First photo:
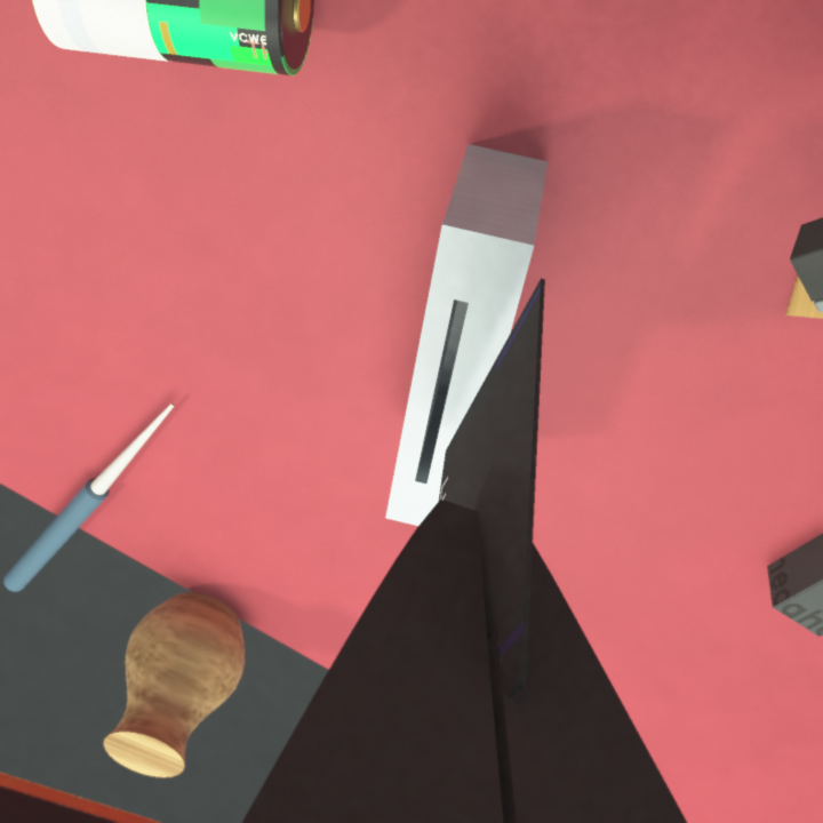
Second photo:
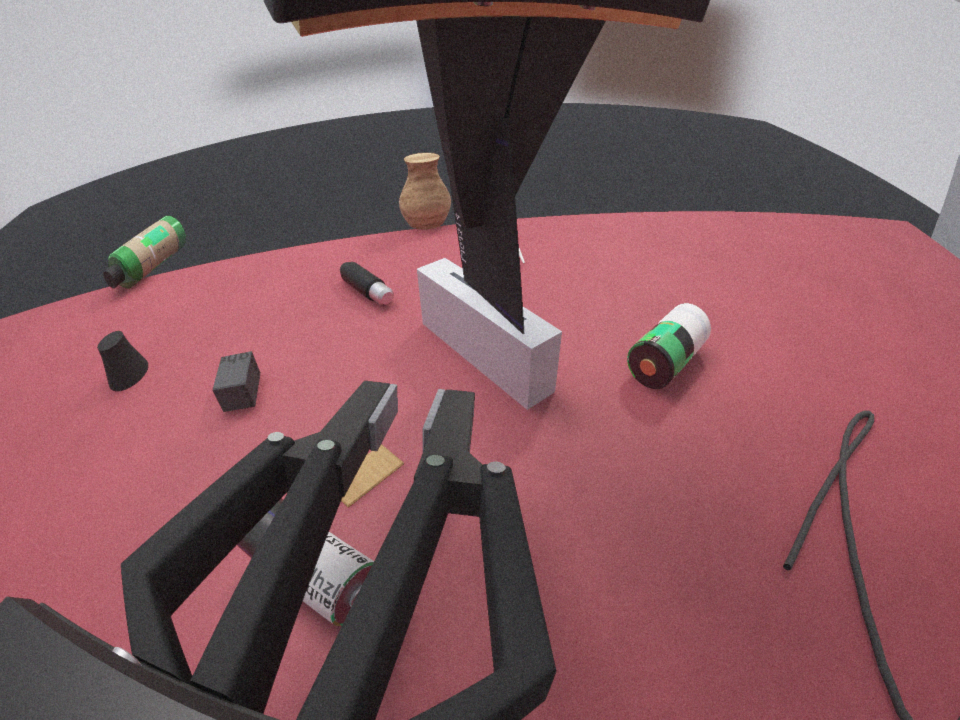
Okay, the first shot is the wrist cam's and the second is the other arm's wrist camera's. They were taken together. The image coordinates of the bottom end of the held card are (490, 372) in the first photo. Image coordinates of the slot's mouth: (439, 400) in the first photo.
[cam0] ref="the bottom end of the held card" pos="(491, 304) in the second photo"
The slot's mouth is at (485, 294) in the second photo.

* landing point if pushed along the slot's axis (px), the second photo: (491, 316)
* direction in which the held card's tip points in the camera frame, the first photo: [0.13, -0.71, 0.70]
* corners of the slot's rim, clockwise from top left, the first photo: (453, 299), (468, 302), (427, 484), (414, 481)
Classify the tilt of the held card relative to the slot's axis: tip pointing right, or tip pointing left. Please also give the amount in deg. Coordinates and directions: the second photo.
5° right
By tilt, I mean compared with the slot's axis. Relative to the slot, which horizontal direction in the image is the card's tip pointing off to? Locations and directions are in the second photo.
Right
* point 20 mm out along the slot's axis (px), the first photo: (424, 459)
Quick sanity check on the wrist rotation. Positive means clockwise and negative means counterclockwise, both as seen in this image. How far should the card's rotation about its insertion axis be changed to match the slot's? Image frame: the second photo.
-11°
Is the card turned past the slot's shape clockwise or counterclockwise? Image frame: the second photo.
clockwise
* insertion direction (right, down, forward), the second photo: [0.01, 0.76, 0.65]
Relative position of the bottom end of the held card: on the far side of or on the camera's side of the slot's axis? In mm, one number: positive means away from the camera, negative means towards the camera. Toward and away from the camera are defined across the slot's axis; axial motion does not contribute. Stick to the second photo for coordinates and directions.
-18.7
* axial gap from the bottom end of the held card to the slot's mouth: 6.4 mm
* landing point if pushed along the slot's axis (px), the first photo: (494, 354)
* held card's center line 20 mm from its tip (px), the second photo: (487, 265)
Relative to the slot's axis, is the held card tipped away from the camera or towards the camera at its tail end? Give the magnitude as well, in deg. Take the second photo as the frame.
0°
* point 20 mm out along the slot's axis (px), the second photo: (484, 258)
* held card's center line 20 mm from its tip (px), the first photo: (483, 440)
